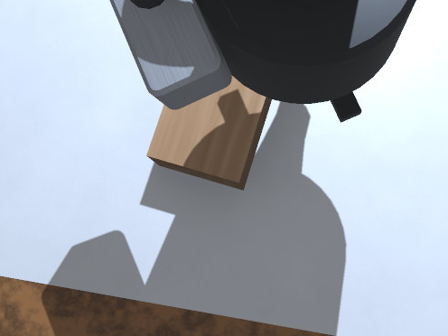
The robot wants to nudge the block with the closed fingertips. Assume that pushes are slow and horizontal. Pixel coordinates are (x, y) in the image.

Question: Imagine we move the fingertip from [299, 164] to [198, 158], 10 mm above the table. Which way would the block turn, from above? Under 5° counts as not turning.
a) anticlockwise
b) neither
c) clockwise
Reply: c
